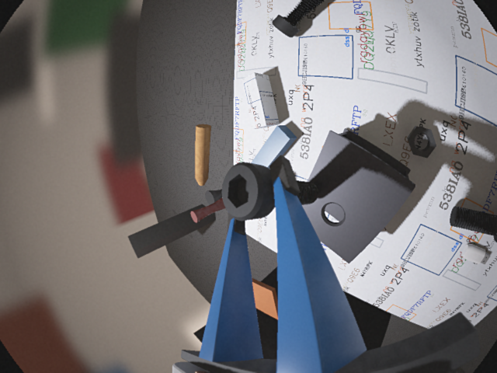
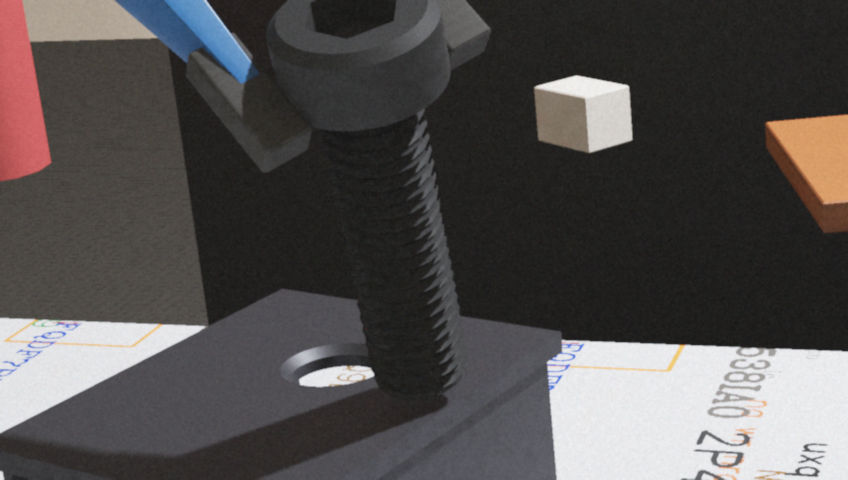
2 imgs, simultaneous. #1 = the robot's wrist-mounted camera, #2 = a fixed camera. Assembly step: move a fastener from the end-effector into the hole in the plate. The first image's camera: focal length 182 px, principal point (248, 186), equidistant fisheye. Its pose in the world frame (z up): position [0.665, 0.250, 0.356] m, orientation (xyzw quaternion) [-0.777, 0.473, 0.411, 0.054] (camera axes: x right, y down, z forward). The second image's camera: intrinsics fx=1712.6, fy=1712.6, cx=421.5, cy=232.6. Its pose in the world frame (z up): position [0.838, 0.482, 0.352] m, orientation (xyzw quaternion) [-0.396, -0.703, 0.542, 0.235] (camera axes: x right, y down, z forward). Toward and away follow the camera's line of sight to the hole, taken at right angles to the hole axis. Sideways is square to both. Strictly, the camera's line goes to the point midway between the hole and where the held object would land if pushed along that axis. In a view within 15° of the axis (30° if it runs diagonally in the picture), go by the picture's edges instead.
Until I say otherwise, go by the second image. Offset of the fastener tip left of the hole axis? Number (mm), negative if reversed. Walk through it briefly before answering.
Tip at (420, 369), hole at (335, 364)
Gap along the axis ≈ 6.0 mm
Pushed straight in, it lands at (423, 396)
Its miss has a component of 83.3 px right
Scale that way ≈ 4.73 px/mm
Offset = 83.3 / 4.73 = 17.6 mm
Answer: -17.6
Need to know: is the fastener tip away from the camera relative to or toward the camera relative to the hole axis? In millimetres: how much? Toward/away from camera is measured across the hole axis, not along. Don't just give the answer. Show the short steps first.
The second image: tip at (420, 369), hole at (335, 364)
The first image: tip at (308, 193), hole at (333, 214)
Let g be the gap along the axis, d the offset away from the second image's camera, and s the offset to the right in the second image
s ≈ 17.6 mm
In the second image it looks -3.2 mm out along the axis: 0.93 g + 0.37 d - 0.01 s = -3.2
In the first image it looks -28.8 mm across the axis (right is positive): 0.67 d - 0.74 s = -28.8
Solving: g = 6.1 mm, d = -23.5 mm
Answer: 23.5 mm toward
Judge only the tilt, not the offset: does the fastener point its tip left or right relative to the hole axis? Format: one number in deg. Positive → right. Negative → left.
4
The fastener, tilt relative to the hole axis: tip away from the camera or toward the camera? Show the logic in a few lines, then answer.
If it were straight, the fastener would be seen about 68° from end-on
It's seen about 48° from end-on
Its tail end leans 68 - 48 = 20° toward the camera, so its tip points away from the camera
Answer: Away
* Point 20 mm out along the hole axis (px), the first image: (324, 225)
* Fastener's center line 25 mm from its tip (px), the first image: (295, 192)
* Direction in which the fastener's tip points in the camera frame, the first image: [0.69, 0.04, 0.72]
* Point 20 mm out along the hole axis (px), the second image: (325, 277)
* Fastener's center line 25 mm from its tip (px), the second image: (402, 275)
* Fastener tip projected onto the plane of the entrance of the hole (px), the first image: (311, 191)
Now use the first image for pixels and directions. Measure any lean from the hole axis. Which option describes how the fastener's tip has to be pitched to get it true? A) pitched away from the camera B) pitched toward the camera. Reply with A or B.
B
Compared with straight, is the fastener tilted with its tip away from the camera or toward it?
It's tilted with its tip away from the camera.
